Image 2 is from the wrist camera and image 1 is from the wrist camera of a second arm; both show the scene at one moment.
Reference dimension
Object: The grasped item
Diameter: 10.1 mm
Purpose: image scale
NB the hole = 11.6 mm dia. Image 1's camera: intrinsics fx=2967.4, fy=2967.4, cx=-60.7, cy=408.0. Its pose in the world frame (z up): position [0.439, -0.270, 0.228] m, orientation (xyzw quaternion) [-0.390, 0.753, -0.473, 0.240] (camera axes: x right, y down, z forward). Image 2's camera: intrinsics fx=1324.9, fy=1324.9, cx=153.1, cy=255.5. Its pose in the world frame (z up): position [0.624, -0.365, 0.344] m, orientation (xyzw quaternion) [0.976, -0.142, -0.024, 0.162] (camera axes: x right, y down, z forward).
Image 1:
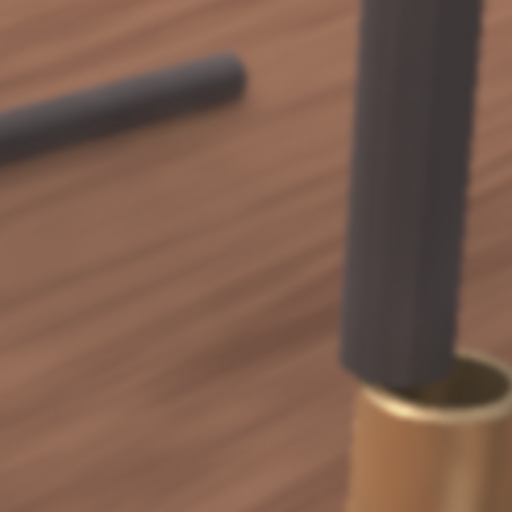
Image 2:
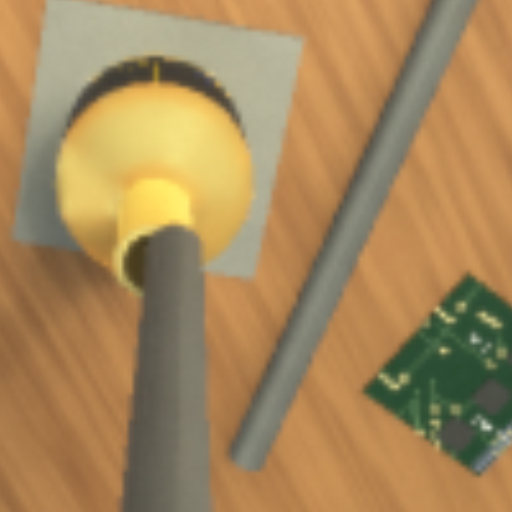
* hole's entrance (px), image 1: (443, 380)
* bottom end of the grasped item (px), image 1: (396, 360)
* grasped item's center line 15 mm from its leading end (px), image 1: (407, 201)
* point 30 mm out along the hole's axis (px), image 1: (473, 50)
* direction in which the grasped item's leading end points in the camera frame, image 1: [0.01, 0.89, 0.46]
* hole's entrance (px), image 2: (154, 263)
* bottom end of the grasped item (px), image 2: (174, 250)
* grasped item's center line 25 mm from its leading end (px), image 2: (173, 296)
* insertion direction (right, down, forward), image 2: [0.00, -0.32, 0.95]
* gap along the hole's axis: 0.8 mm
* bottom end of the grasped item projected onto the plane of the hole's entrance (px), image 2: (174, 248)
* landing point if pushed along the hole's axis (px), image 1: (395, 368)
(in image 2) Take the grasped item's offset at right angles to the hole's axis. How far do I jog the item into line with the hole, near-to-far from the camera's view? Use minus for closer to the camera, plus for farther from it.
+2.7 mm
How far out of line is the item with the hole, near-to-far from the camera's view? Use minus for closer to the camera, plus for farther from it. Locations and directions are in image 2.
-2.7 mm
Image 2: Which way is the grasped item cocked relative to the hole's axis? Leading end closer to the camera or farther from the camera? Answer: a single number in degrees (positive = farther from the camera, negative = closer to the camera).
1
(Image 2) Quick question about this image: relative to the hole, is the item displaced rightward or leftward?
It's displaced rightward.
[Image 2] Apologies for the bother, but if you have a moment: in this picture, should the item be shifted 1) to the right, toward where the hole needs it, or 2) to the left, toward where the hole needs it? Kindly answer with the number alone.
2
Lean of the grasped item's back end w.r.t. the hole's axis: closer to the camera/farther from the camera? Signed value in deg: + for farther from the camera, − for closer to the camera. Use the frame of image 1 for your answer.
-2
